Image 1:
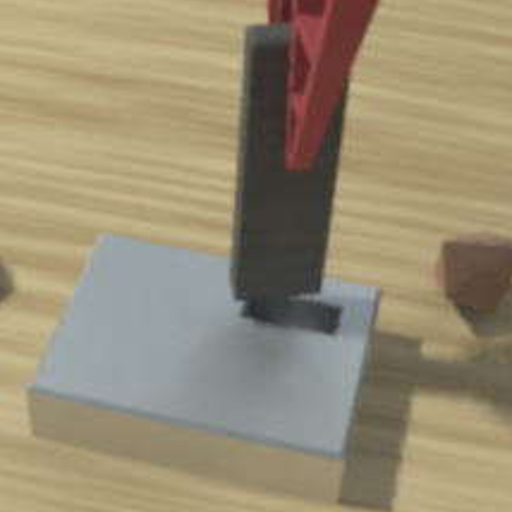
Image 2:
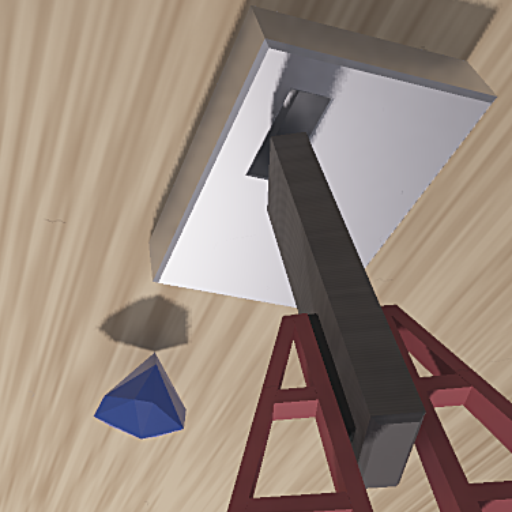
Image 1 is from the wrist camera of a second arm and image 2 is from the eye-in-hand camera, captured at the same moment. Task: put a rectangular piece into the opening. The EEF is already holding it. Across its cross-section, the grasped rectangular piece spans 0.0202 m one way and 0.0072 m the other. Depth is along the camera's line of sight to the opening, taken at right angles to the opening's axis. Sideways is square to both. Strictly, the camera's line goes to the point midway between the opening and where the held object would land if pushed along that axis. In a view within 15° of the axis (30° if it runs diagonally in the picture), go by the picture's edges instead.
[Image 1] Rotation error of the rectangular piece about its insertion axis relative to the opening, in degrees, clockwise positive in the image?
-23
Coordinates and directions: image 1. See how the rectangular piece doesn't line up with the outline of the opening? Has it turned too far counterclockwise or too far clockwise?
counterclockwise
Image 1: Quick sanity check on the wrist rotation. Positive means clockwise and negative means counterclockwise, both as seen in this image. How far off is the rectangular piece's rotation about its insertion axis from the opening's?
-23°
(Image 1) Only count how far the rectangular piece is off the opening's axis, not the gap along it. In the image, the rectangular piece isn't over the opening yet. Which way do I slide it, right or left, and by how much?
Right, 4 mm
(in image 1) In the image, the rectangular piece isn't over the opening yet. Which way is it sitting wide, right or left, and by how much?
Left, 4 mm
